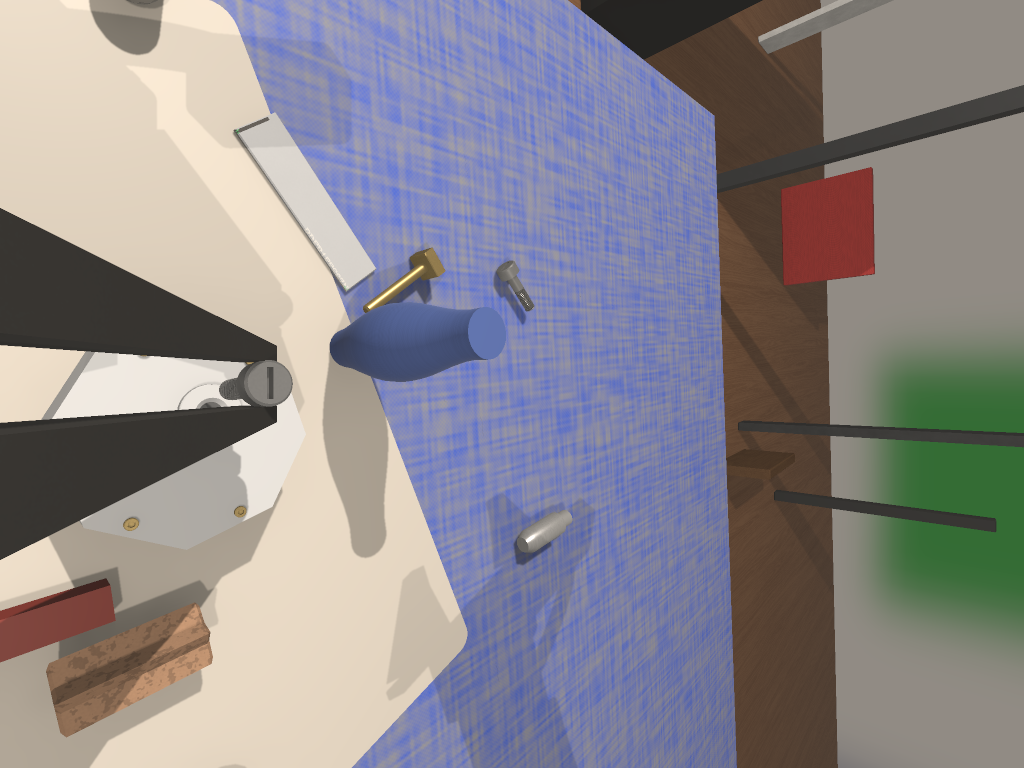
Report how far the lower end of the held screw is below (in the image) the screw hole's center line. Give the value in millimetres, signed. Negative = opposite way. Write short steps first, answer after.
Tip at (230, 389), screw hole at (212, 412)
Gap along the axis ≈ 12.8 mm
Pushed straight in, it lands at (219, 389)
Its miss has a component of 23.3 px toward the top of the picture
Scale that way ≈ 2.55 px/mm
Offset = 23.3 / 2.55 = 9.1 mm
Answer: -9.1
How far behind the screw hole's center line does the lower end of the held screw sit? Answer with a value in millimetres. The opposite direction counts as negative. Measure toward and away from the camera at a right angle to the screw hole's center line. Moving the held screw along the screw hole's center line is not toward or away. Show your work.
Tip at (230, 389), screw hole at (212, 412)
Gap along the axis ≈ 12.8 mm
Pushed straight in, it lands at (219, 389)
Its miss has a component of 4.4 px away from the viewer
Scale that way ≈ 2.84 px/mm
Offset = 4.4 / 2.84 = 1.5 mm
Answer: 1.5
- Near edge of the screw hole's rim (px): (200, 412)
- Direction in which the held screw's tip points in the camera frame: [-0.73, 0.07, 0.69]
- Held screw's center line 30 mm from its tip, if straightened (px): (260, 390)
